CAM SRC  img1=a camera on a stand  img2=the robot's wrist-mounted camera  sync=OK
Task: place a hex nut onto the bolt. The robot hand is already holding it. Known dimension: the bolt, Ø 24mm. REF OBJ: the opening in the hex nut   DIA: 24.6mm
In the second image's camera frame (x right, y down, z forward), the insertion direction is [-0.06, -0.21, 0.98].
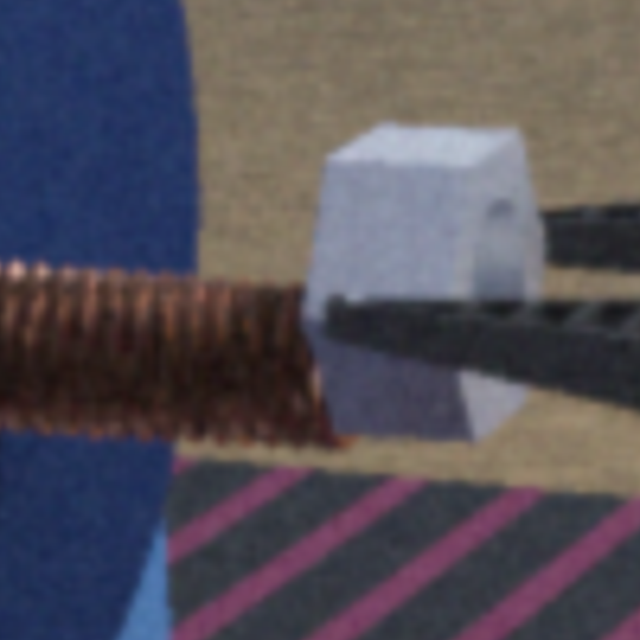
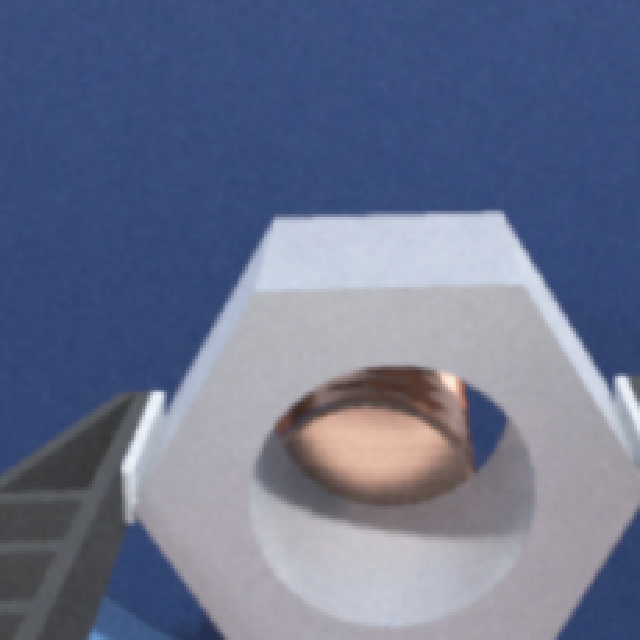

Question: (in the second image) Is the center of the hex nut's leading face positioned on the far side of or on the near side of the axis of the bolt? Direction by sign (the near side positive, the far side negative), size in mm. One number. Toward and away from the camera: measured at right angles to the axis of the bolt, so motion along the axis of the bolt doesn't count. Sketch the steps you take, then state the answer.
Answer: The second image: leading end at (392, 396), bolt at (366, 505)
The first image: leading end at (356, 278), bolt at (351, 368)
Let g be the gap along the axis, d the offset away from the second image's camera, and s the offset to the right in the second image
s ≈ 2.5 mm
In the second image it looks -10.6 mm out along the axis: 0.49 g + 0.87 d - 0.02 s = -10.6
In the first image it looks 0.0 mm out along the axis: 0.94 g + 0.08 d + 0.32 s = 0.0
Solving: g = 0.2 mm, d = -12.2 mm
Answer: +12.2
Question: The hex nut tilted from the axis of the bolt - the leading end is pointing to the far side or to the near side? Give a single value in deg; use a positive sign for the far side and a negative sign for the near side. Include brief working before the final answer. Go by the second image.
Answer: If it were straight, the hex nut would be seen about 25° from end-on
It's seen about 25° from end-on
Its rear end leans 25 - 25 = 0°
Answer: 0
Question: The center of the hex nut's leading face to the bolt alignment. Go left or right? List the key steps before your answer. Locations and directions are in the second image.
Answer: Leading end at (392, 396), bolt at (366, 505)
Gap along the axis ≈ 0.1 mm
Pushed straight on, it lands at (392, 395)
Its miss has a component of 24.8 px right
Scale that way ≈ 9.75 px/mm
Offset = 24.8 / 9.75 = 2.5 mm
Answer: Left
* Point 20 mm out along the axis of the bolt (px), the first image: (490, 377)
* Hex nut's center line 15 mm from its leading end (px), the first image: (460, 284)
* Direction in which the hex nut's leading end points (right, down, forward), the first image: [-0.96, -0.06, 0.26]
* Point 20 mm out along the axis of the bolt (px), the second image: (364, 622)
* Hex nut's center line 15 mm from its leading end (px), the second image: (393, 468)
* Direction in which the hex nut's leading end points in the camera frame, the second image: [-0.06, -0.21, 0.98]
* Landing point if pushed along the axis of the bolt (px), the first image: (355, 278)
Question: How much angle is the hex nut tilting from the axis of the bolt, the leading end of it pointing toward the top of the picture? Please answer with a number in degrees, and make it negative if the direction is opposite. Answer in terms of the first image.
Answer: 0
